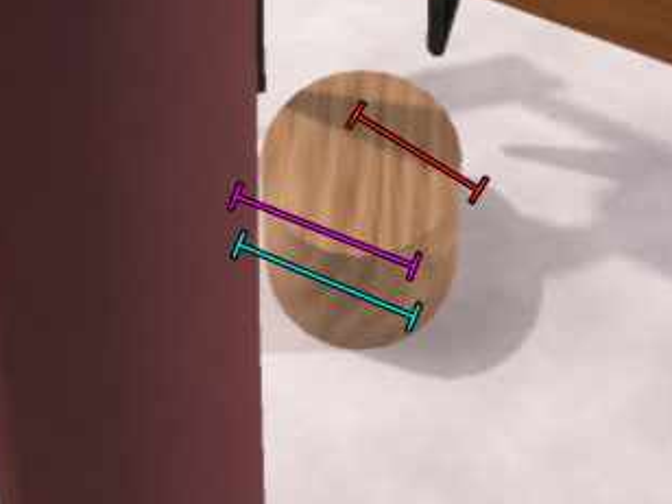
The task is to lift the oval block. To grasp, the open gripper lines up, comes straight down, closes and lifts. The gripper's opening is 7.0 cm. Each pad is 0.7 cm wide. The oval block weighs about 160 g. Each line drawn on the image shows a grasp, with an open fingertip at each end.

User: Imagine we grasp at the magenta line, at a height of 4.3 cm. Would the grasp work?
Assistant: No.
